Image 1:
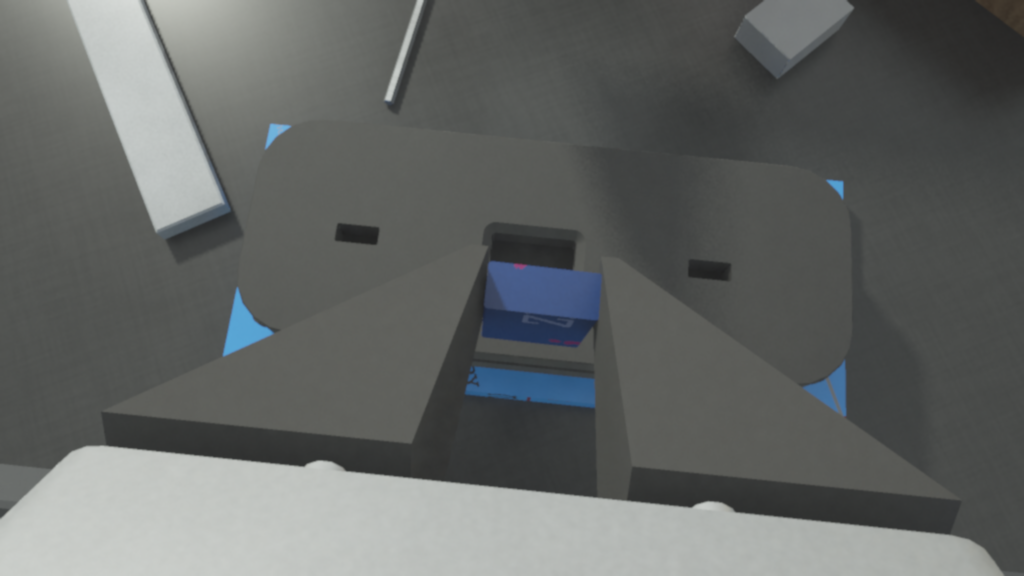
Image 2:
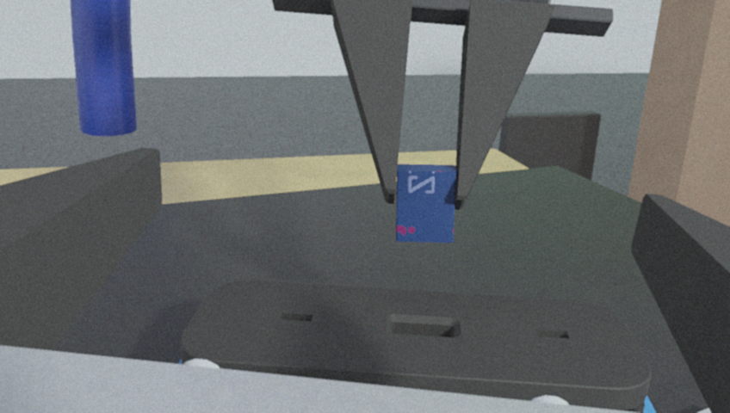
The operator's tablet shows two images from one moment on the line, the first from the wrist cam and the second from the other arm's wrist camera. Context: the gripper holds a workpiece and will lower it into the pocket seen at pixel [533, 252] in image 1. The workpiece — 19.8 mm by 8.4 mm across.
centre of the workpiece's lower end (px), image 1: [531, 322]
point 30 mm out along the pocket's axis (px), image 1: [539, 205]
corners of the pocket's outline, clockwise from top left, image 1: [492, 229], [577, 238], [574, 275], [487, 266]
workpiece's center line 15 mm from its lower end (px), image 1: [538, 305]
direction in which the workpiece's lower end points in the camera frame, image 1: [-0.05, 0.26, 0.96]
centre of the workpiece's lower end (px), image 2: [424, 237]
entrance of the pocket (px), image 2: [423, 325]
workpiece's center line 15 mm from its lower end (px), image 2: [425, 197]
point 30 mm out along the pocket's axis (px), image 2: [429, 241]
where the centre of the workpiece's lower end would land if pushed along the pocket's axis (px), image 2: [420, 294]
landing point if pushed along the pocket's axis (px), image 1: [527, 343]
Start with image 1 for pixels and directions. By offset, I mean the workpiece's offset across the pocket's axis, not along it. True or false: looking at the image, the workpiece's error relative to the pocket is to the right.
False
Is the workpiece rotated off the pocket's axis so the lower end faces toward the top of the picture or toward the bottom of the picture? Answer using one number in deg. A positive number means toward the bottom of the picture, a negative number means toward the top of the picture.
-0.4
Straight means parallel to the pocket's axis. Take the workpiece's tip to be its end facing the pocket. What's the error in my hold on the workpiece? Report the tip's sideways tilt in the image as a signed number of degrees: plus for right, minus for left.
-2.2°
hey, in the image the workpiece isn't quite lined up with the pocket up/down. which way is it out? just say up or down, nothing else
down
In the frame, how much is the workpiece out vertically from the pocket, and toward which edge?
22.3 mm, toward the bottom edge
